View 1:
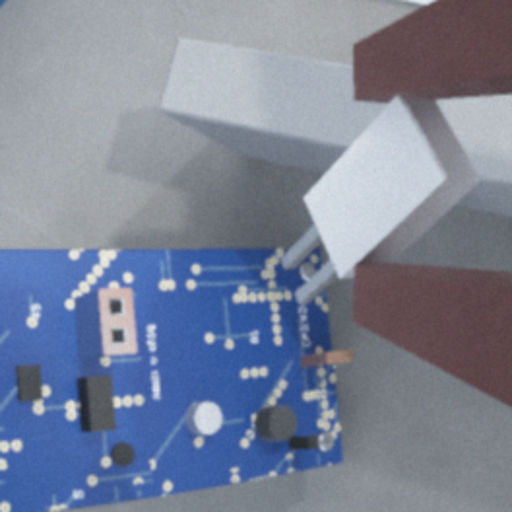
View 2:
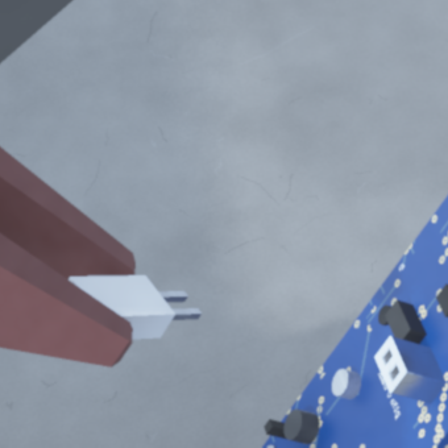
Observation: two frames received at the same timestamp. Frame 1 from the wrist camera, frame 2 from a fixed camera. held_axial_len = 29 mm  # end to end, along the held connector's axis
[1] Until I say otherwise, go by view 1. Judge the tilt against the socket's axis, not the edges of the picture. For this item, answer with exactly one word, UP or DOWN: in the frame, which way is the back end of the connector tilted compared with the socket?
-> UP
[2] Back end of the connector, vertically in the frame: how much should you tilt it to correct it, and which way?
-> 21°, down
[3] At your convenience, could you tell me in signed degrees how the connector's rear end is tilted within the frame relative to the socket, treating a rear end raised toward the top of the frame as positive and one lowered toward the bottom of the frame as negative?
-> +21°
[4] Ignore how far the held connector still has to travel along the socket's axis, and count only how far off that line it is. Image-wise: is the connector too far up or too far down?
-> Too far down
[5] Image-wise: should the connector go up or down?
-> Up
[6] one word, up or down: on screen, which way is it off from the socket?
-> down
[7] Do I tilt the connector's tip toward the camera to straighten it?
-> No.
